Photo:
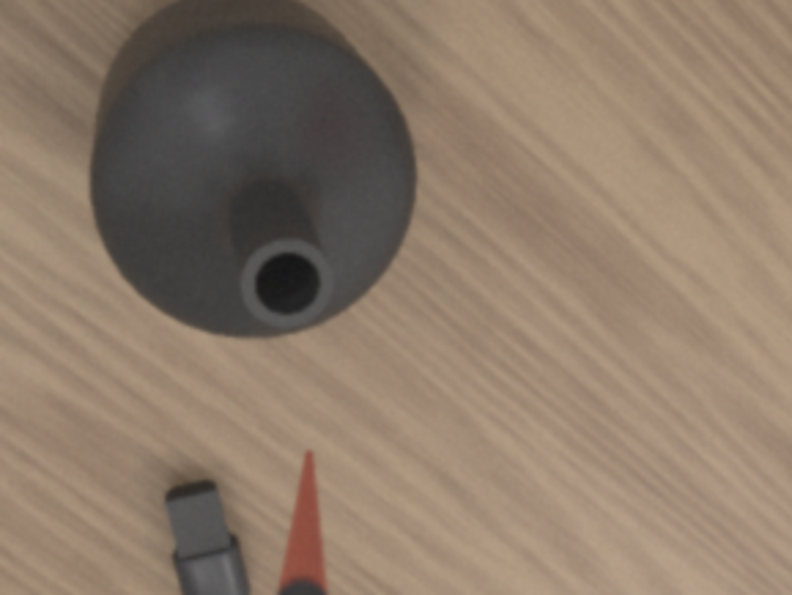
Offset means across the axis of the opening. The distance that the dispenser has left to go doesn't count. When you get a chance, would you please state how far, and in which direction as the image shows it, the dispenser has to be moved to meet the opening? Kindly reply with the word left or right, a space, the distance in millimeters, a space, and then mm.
right 3.5 mm

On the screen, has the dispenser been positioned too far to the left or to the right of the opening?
It has been positioned too far to the left.

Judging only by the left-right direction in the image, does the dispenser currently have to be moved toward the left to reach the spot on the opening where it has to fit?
No

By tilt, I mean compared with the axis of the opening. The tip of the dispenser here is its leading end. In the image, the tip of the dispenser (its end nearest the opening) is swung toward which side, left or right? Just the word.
right

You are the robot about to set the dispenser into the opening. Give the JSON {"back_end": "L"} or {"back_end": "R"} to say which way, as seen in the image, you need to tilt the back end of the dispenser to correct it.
{"back_end": "R"}

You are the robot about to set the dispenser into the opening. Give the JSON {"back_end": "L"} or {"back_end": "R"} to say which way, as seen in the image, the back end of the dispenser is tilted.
{"back_end": "L"}

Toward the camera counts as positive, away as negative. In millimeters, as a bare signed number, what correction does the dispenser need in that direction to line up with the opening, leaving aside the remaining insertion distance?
10.0
